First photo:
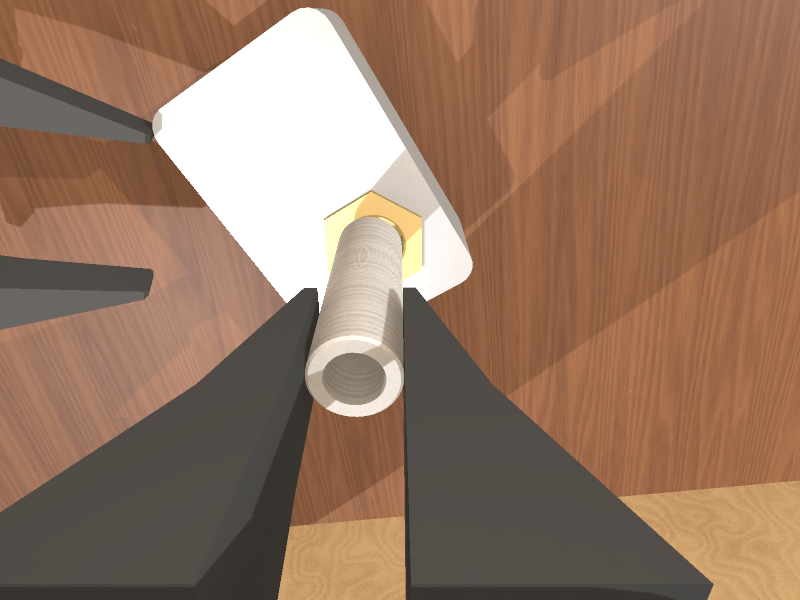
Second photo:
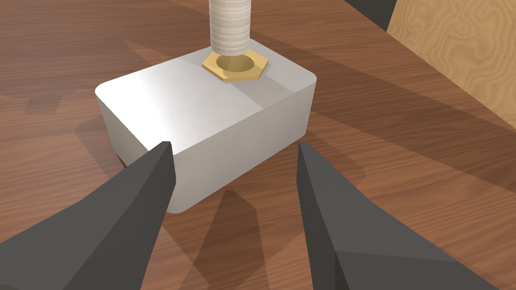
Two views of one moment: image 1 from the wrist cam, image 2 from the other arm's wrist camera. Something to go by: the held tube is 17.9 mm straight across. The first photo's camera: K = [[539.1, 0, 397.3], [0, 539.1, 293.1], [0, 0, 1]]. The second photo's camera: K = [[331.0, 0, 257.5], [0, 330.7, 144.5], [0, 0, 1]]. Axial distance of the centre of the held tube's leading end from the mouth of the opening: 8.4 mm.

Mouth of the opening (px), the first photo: (373, 245)
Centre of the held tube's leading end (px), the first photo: (370, 247)
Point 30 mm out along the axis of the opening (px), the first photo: (369, 292)
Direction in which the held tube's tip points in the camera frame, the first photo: [0.00, -0.46, 0.89]
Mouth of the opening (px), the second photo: (235, 61)
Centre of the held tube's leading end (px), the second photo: (230, 46)
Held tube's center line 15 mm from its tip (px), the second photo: (230, 14)
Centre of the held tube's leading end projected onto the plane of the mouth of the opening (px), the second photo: (229, 62)
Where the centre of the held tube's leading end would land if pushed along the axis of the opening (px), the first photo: (371, 236)

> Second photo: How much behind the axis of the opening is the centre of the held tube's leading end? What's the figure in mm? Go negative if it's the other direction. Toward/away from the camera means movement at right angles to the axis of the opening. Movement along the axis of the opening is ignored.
-1.1

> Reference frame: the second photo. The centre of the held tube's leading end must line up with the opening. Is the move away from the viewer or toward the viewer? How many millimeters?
Away, 1.1 mm

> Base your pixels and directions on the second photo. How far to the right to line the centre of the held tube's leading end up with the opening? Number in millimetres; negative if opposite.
2.9

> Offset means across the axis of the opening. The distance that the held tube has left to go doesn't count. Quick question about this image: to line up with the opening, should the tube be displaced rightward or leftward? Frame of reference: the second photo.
It should be displaced rightward.

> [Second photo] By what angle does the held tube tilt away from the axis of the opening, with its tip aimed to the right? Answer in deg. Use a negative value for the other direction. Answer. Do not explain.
0

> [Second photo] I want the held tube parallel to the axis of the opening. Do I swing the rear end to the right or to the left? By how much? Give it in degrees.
0 degrees

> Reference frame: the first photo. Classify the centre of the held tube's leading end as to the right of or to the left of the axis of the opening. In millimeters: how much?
Left, 1.0 mm

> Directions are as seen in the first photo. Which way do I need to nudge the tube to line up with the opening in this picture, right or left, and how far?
Right, 1.0 mm
